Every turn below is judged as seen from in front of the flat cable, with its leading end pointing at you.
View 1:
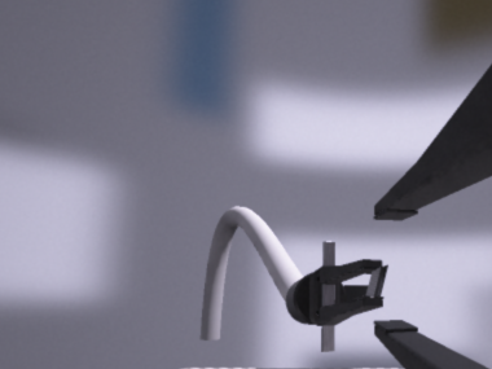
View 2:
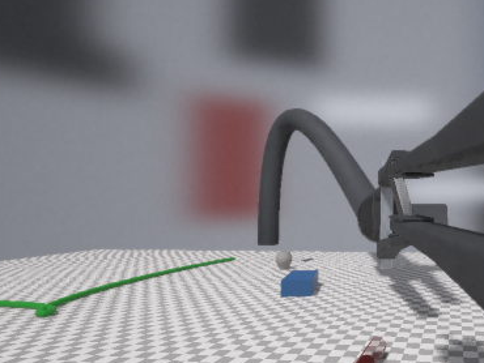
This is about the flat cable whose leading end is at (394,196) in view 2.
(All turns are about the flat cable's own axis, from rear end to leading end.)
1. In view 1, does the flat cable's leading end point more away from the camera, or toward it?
toward
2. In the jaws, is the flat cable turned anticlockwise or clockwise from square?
clockwise
